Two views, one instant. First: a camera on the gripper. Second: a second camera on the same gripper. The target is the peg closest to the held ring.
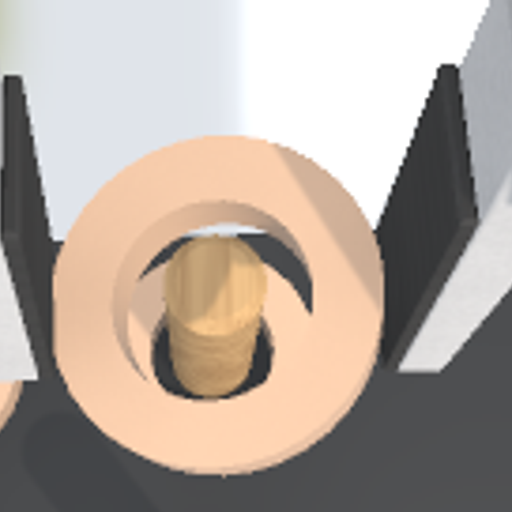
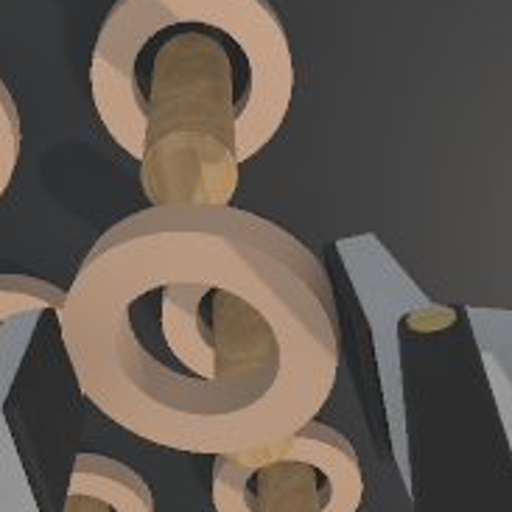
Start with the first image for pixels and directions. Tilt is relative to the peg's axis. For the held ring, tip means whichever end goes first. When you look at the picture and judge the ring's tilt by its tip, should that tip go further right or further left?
The tip should go further left.
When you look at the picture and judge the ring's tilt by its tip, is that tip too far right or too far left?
The tip is too far right.
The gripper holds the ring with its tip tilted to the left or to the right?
The tip is tilted to the right.
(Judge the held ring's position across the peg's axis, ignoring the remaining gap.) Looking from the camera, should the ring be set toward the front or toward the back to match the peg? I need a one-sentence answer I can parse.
It should be set toward the back.
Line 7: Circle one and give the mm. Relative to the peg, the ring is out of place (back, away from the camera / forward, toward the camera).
Forward, toward the camera, 11 mm
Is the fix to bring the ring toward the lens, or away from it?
Away from the lens, 11 mm.
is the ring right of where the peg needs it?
yes
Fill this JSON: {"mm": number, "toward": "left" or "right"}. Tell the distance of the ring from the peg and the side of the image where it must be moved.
{"mm": 1, "toward": "left"}
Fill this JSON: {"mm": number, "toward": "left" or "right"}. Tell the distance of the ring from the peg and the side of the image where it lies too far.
{"mm": 1, "toward": "right"}
